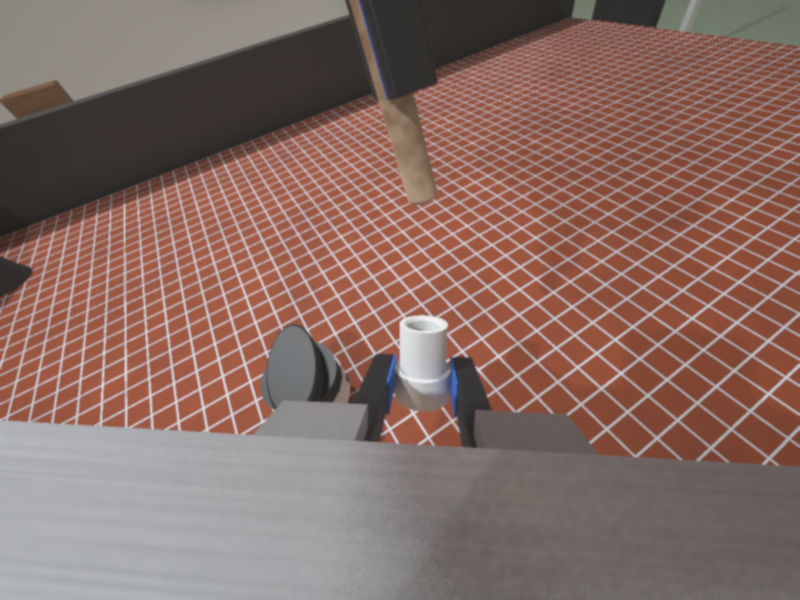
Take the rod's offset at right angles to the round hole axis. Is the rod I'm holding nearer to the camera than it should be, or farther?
It's nearer than it should be.

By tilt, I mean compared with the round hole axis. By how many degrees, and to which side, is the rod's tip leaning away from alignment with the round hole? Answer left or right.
16 degrees, right

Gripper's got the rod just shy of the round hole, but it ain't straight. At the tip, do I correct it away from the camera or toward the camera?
Toward

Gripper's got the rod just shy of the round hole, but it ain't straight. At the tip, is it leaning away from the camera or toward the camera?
Away
